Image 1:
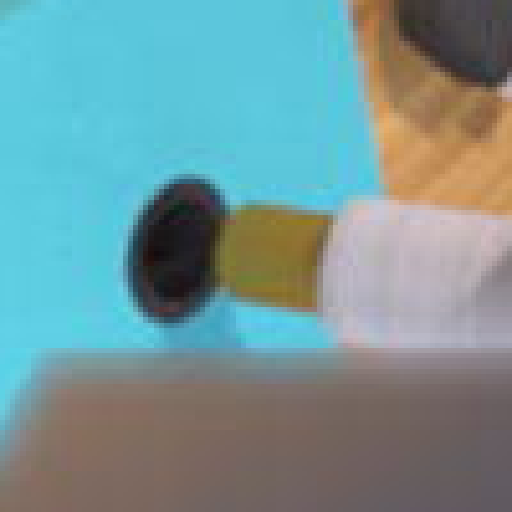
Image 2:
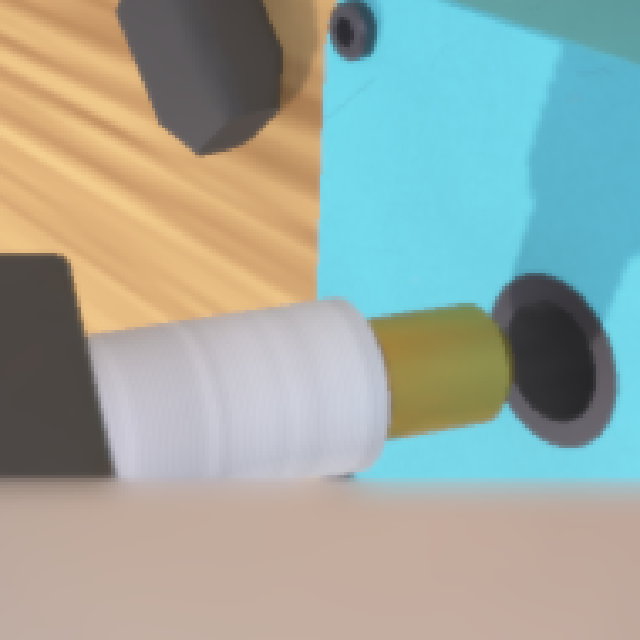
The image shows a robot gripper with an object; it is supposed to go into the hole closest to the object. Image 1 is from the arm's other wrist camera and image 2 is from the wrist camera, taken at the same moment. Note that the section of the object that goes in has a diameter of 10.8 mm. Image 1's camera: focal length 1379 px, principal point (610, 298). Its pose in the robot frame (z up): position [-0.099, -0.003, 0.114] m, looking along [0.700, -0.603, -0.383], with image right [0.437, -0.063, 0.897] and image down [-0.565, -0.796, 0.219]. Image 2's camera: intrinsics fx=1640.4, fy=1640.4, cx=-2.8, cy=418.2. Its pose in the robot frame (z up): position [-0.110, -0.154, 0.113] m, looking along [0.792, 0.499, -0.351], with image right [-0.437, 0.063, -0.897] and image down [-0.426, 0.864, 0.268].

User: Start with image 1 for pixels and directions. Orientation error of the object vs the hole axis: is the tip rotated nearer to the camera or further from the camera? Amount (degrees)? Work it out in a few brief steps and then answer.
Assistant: If it were straight, the object would be seen about 52° from end-on
It's seen about 61° from end-on
Its tail end leans 61 - 52 = 9° further from the camera, so its tip points nearer to the camera
Final answer: nearer, 9°

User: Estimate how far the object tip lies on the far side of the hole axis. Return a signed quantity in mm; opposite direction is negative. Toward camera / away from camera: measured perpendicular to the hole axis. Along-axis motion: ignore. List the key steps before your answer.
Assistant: Image 1: tip at (231, 249), hole at (181, 251)
Image 2: tip at (490, 360), hole at (550, 361)
Let g be the gap along the axis, d the offset away from image 1's camera, and s the offset downward in image 1
s ≈ -1.5 mm
In image 1 it looks 4.8 mm out along the axis: 0.77 g + 0.64 d = 4.8
In image 2 it looks -1.7 mm across the axis (down is positive): -0.98 d - 0.18 s = -1.7
Solving: g = 4.6 mm, d = 2.0 mm
Final answer: 2.0

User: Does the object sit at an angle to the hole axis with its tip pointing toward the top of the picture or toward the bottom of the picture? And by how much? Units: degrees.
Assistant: down, 5°

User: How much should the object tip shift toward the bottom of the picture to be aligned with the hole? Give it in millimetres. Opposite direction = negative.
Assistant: 1.5
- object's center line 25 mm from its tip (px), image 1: (453, 286)
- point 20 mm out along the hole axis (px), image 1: (338, 292)
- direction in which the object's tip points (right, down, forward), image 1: [-0.96, -0.16, 0.23]
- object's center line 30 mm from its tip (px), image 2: (172, 413)
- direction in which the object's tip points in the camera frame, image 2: [0.96, -0.16, 0.23]
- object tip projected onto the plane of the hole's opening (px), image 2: (530, 347)
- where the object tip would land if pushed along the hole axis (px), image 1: (197, 240)

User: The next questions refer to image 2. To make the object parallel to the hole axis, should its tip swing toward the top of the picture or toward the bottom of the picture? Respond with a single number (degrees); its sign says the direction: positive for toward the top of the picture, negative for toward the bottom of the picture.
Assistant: 8

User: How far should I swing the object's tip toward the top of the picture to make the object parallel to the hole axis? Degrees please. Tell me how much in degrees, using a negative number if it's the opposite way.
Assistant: 8

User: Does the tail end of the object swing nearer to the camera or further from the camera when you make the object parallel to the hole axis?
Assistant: nearer

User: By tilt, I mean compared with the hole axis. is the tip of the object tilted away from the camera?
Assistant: no
